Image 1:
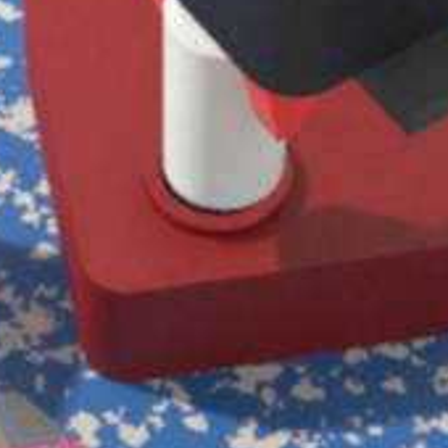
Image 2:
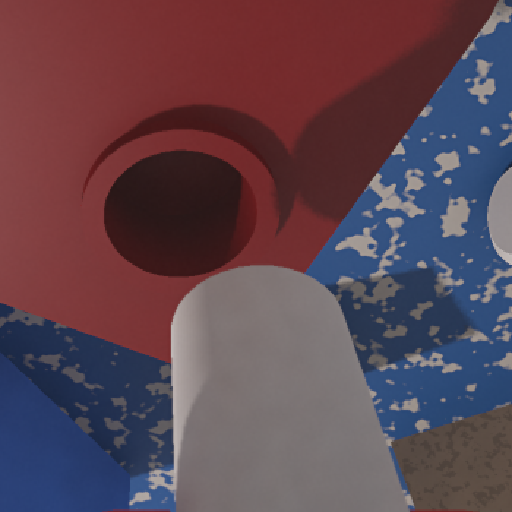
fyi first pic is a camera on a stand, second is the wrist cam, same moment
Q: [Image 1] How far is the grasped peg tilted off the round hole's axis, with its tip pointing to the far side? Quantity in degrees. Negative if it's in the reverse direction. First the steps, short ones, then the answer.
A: Tip at (223, 168)
30 mm back along its center line: (227, 64)
If it were straight, that would be at (230, 66)
The difference has a component of 2.0 px to the far side
At about 4.27 px/mm, that's 2.0 / 4.27 = 0.5 mm
Its tail end leans asin(0.5 / 30) = 1° that way, so its tip points to the near side
=> -1
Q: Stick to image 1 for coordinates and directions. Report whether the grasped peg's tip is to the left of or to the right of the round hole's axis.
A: right
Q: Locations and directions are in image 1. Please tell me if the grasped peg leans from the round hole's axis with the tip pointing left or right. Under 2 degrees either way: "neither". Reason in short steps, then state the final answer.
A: Tip at (223, 168)
30 mm back along its center line: (227, 64)
If it were straight, that would be at (230, 66)
The difference has a component of 3.7 px left
At about 5.55 px/mm, that's 3.7 / 5.55 = 0.7 mm
Its tail end leans asin(0.7 / 30) = 1° that way, so its tip points right
=> neither
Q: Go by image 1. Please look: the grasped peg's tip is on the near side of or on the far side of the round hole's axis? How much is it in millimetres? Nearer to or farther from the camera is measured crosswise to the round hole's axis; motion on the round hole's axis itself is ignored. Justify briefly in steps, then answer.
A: Image 1: tip at (223, 168), round hole at (217, 169)
Image 2: tip at (255, 322), round hole at (180, 216)
Let g be the gap along the axis, d the offset away from image 1's camera, and s the offset to the right in image 1
s ≈ 1.1 mm
In image 1 it looks 0.2 mm out along the axis: 0.61 g + 0.79 d = 0.2
In image 2 it looks 14.7 mm out along the axis: 0.58 g - 0.59 d - 0.56 s = 14.7
Solving: g = 14.9 mm, d = -11.3 mm
=> 11.3 mm to the near side
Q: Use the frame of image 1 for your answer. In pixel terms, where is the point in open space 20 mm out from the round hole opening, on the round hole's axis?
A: (222, 105)
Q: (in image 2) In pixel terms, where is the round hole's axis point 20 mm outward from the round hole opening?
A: (189, 311)
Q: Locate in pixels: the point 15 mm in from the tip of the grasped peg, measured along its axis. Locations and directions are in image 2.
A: (272, 418)
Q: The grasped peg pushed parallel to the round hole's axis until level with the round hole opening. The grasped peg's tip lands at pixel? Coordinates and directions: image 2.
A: (240, 251)
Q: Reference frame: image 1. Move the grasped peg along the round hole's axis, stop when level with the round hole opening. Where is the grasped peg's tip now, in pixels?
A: (220, 214)
